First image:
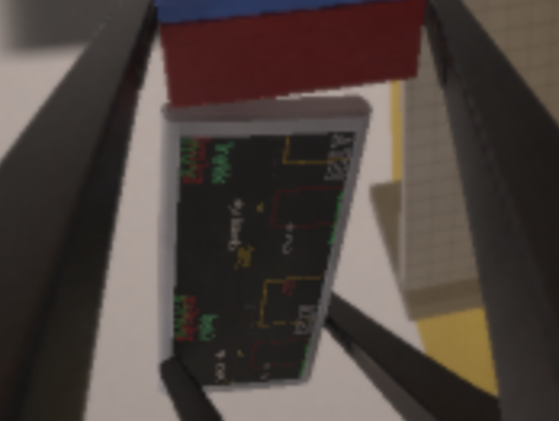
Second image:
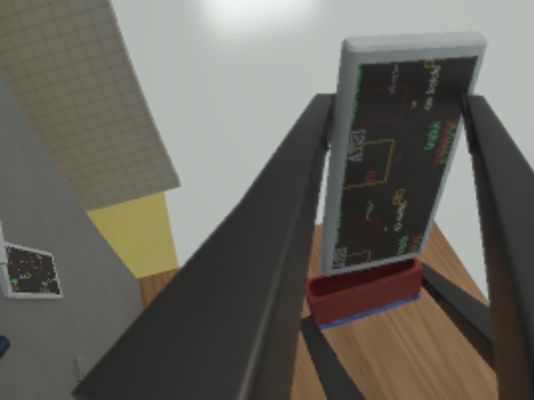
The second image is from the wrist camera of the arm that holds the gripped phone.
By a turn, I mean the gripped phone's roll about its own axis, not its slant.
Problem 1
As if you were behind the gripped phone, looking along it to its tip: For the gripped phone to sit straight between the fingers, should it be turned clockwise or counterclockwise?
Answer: clockwise

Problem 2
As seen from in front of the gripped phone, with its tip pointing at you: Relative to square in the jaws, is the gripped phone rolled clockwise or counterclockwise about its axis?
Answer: clockwise
